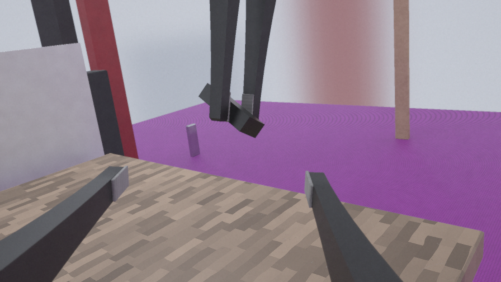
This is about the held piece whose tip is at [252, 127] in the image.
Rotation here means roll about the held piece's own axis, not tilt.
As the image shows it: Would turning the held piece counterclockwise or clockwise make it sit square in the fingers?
counterclockwise

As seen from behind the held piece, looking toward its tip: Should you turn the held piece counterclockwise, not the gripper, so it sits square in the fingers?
no
